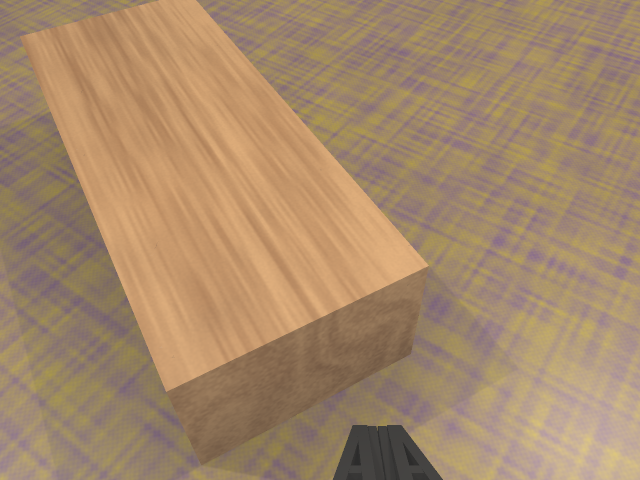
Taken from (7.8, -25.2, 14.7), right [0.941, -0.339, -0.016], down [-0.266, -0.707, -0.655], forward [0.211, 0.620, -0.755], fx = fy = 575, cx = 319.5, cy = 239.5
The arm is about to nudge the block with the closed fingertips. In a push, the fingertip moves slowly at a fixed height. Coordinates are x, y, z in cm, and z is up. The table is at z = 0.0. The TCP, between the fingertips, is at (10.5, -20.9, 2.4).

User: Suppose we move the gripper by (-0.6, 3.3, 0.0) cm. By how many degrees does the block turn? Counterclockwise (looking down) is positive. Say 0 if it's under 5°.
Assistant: 0

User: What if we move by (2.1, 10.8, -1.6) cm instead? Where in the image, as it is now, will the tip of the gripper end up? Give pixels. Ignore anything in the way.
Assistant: (307, 161)
